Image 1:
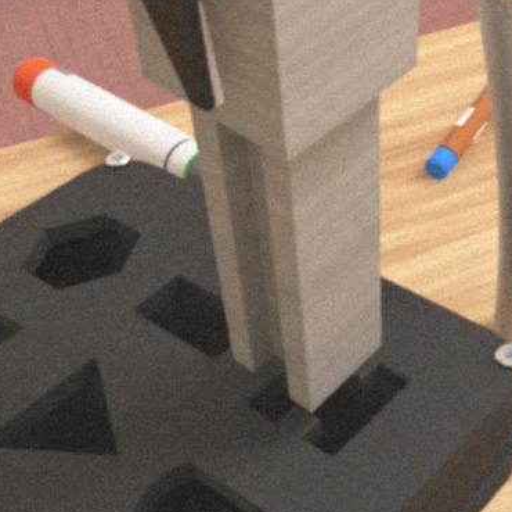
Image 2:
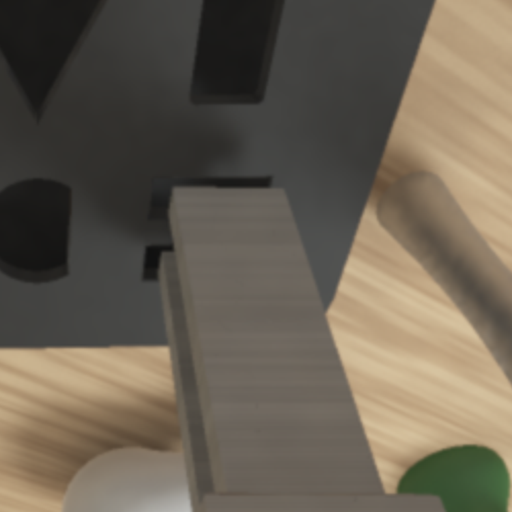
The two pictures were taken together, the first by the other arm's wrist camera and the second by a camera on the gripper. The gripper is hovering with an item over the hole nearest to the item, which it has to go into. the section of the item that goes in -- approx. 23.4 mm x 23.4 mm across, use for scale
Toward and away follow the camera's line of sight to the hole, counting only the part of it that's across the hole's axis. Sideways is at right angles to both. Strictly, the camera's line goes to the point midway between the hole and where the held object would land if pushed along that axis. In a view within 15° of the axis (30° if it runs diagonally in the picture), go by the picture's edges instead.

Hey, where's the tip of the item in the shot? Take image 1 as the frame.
(308, 351)

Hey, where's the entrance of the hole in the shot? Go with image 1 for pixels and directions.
(328, 391)

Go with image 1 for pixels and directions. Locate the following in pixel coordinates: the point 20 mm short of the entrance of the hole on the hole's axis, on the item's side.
(316, 330)

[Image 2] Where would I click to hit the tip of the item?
(217, 233)

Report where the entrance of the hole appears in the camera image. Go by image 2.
(203, 231)

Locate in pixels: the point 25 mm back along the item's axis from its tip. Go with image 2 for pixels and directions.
(234, 310)

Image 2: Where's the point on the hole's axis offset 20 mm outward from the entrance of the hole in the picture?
(220, 277)

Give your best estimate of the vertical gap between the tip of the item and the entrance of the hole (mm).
10

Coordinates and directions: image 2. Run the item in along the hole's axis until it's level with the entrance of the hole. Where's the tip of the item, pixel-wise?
(208, 212)

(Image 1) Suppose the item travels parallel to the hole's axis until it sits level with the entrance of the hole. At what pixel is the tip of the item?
(314, 381)

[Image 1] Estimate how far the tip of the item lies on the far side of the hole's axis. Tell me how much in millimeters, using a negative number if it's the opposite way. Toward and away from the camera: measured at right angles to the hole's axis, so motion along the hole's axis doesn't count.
4

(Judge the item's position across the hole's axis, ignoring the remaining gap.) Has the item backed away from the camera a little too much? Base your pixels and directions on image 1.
Yes

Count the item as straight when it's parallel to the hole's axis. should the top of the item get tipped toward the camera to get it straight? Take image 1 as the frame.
no

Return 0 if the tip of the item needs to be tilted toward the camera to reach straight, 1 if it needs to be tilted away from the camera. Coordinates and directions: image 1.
0

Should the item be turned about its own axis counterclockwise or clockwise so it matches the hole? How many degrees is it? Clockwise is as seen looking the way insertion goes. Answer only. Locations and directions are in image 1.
0 degrees

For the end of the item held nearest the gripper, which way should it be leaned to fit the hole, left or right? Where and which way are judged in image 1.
left

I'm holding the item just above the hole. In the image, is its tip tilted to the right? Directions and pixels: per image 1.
No

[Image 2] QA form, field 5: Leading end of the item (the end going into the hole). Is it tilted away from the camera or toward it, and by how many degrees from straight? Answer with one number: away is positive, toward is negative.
-7°
